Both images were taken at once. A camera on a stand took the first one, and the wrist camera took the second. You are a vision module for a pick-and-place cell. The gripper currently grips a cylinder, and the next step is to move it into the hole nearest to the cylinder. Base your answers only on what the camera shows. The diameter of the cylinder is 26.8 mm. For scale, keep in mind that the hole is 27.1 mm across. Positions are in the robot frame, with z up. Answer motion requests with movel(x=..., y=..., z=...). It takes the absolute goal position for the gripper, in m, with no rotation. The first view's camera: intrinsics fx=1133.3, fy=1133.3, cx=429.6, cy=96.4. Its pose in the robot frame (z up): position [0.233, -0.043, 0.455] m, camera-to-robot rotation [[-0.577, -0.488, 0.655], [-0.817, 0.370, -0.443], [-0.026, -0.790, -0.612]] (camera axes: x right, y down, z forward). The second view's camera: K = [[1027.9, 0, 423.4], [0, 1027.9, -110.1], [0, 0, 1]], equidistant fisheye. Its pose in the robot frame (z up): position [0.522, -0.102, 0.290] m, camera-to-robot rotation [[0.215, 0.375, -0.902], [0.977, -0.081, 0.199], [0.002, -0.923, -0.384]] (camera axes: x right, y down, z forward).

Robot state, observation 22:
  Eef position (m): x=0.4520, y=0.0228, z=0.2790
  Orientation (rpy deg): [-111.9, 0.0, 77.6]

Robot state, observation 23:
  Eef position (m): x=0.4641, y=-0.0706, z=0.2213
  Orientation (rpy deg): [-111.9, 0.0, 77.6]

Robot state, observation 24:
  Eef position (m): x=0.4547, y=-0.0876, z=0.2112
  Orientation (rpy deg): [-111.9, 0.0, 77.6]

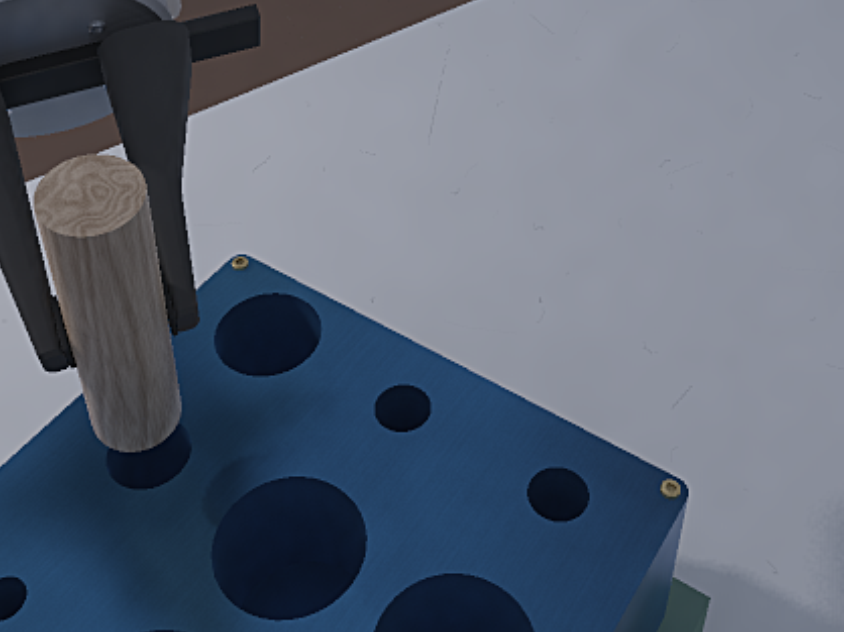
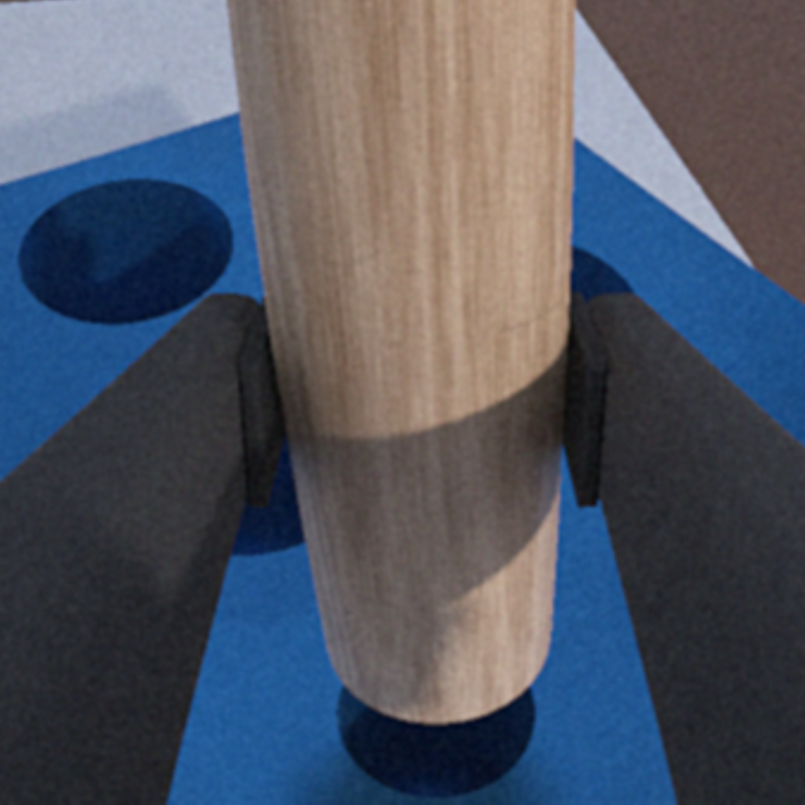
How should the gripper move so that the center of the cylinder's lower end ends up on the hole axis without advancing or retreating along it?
movel(x=0.4566, y=-0.0880, z=0.2112)
